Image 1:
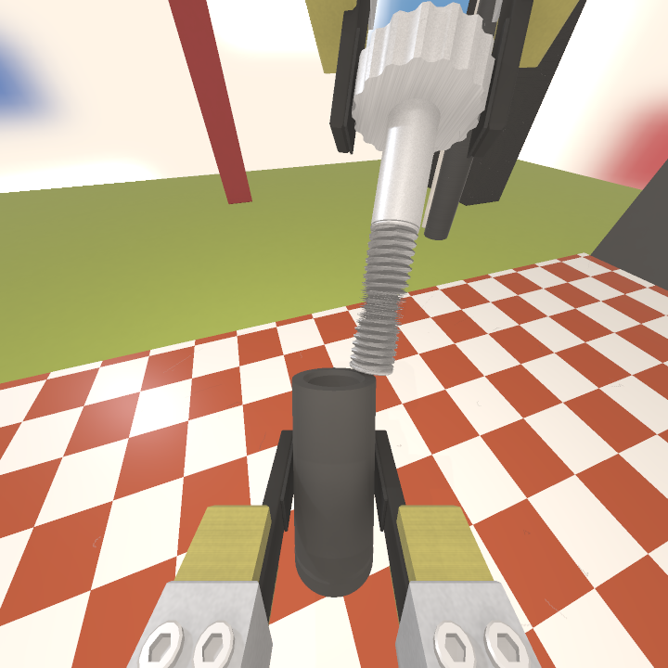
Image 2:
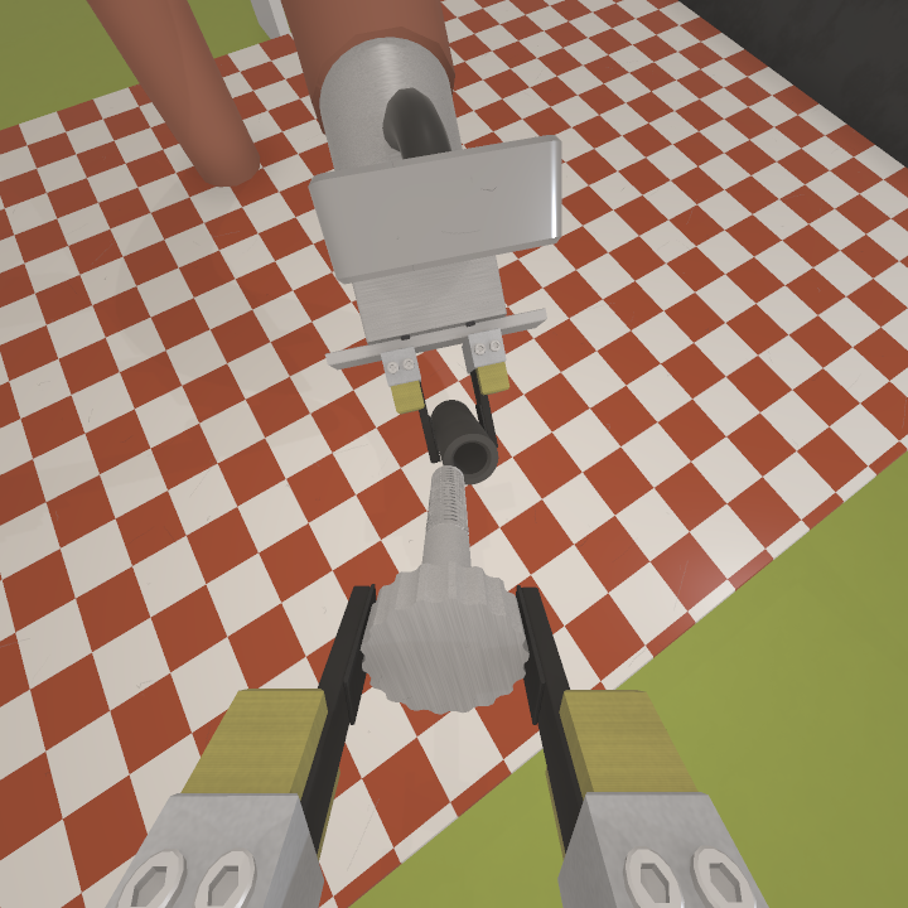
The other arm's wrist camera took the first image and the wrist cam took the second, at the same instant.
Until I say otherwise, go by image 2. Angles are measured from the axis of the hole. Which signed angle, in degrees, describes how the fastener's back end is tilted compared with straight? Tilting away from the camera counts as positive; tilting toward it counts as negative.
-4°
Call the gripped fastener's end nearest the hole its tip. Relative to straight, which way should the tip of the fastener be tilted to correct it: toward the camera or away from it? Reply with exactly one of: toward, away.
toward
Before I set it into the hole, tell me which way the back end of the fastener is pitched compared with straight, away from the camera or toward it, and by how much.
Toward the camera by 4°
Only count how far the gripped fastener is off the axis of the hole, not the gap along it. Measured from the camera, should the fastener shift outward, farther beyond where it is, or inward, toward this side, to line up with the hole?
Inward
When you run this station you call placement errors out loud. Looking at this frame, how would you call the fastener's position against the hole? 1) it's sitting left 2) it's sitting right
1
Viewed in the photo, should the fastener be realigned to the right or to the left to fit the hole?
Right
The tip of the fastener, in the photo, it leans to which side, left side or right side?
right
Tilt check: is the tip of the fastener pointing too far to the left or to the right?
right
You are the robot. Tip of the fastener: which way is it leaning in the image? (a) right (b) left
a
